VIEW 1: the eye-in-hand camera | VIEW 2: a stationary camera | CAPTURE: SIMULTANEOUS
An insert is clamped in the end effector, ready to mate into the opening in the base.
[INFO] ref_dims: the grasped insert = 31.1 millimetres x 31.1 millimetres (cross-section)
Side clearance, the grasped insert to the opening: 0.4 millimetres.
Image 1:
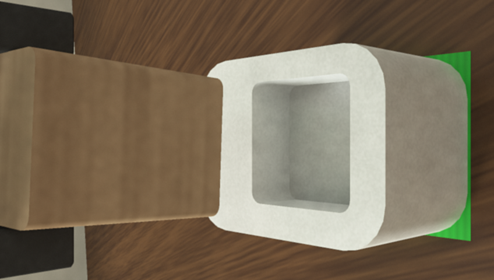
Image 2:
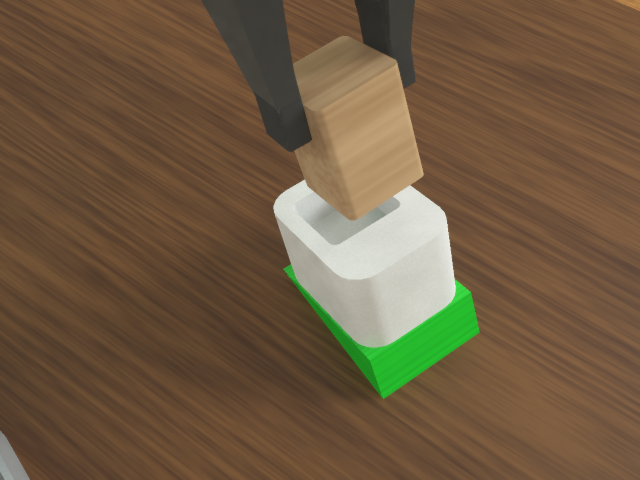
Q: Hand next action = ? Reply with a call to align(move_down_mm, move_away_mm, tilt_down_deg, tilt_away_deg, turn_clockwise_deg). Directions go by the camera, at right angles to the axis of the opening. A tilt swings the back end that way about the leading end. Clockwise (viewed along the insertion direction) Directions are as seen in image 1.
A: align(-0.6, -18.0, 2, 3, 0)
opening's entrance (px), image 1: (296,143)
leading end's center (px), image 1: (176,146)
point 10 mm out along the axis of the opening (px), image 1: (268,143)
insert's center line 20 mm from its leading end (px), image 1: (103,143)
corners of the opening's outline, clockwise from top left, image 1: (251,82), (350,72), (350,214), (251,202)
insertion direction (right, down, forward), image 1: [0.73, 0.00, 0.69]
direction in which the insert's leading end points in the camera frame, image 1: [0.69, 0.04, 0.72]
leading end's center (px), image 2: (363,179)
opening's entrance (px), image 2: (345,205)
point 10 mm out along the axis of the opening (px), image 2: (340,185)
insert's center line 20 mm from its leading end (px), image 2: (349,132)
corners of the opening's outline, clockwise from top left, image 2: (289,206), (355,167), (403,204), (333,247)
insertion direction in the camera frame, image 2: [0.21, 0.71, 0.68]
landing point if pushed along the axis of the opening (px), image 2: (374,227)
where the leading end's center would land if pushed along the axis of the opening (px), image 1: (246,145)
